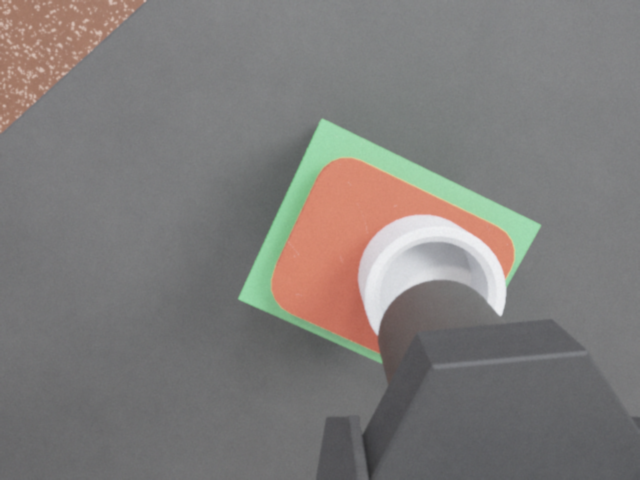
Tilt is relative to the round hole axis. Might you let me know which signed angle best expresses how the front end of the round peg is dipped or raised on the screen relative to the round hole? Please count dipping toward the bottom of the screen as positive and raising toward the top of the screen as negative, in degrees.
-2°
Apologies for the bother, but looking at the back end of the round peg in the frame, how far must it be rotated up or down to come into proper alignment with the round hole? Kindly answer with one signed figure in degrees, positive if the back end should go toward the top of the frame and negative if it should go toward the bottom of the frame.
+2°
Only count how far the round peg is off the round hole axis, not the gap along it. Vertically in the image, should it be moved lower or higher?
Higher
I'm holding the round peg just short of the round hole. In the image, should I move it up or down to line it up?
up
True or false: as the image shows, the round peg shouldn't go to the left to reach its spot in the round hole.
True
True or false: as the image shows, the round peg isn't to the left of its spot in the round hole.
False
